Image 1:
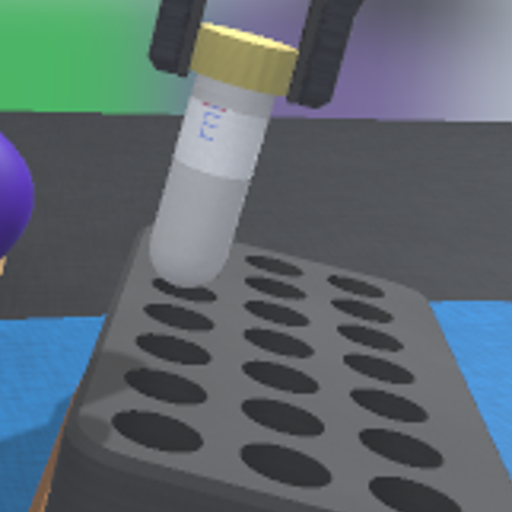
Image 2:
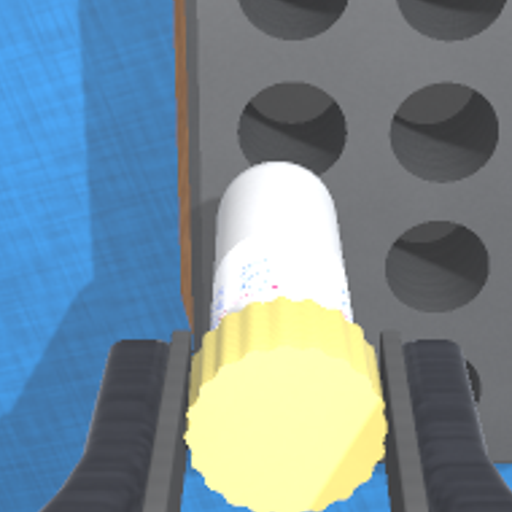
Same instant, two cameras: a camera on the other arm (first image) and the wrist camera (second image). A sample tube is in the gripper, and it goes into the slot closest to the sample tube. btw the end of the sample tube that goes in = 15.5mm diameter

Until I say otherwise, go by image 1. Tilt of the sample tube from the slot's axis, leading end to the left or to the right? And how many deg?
1.9 degrees left

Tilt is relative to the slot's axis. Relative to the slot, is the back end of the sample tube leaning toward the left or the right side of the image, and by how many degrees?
Toward the right side, 1.9 degrees

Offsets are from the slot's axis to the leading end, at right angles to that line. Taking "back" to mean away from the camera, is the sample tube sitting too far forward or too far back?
too far forward

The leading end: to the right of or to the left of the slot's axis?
Left

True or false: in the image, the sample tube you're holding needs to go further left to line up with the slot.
False

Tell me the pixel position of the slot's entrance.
[173, 349]

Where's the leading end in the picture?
[177, 284]

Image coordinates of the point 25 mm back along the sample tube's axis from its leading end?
[213, 164]

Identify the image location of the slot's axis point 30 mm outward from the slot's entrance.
[209, 208]

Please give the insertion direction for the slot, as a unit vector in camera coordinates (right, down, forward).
[-0.22, 0.94, 0.26]

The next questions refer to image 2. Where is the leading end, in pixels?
[275, 194]

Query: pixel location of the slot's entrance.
[292, 132]

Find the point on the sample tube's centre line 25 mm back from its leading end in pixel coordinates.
[280, 292]

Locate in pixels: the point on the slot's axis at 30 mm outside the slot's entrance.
[293, 231]

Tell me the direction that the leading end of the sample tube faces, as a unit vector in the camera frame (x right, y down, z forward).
[-0.04, -0.32, 0.95]

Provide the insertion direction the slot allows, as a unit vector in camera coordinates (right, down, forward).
[-0.01, -0.32, 0.95]

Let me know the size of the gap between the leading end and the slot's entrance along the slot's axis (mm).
14

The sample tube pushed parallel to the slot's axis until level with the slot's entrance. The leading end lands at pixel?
[276, 150]

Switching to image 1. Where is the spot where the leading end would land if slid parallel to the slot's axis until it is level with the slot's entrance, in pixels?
[161, 350]

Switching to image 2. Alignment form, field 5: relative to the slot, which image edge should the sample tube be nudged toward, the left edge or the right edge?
Right edge
